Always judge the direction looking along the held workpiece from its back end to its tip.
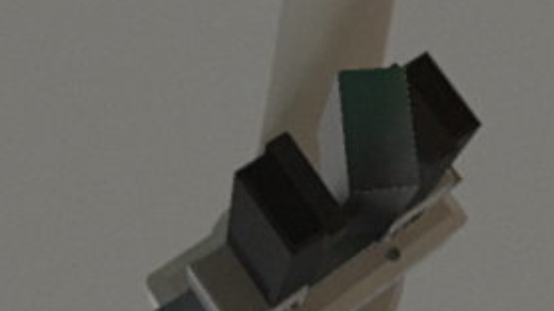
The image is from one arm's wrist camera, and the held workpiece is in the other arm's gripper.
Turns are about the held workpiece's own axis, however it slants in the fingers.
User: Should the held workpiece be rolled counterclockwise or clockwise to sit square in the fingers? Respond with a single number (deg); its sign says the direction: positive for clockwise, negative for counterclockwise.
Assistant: 29
